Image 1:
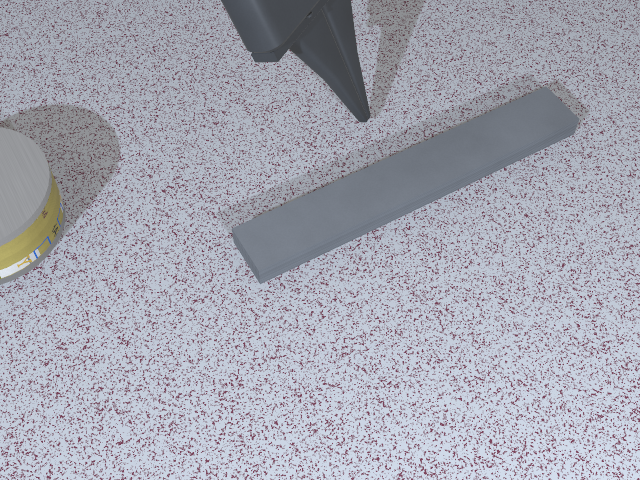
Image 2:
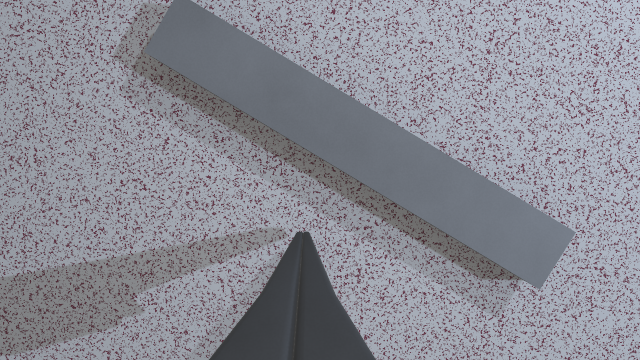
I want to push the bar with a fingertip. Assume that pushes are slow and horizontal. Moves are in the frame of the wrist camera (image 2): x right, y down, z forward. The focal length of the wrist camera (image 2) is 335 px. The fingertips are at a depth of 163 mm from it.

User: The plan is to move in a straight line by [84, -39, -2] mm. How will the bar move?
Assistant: It slides, and turns counterclockwise by about 20° (seen from above).

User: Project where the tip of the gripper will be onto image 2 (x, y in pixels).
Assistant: [477, 155]

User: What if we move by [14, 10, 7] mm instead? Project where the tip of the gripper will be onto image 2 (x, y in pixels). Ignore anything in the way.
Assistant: [331, 252]
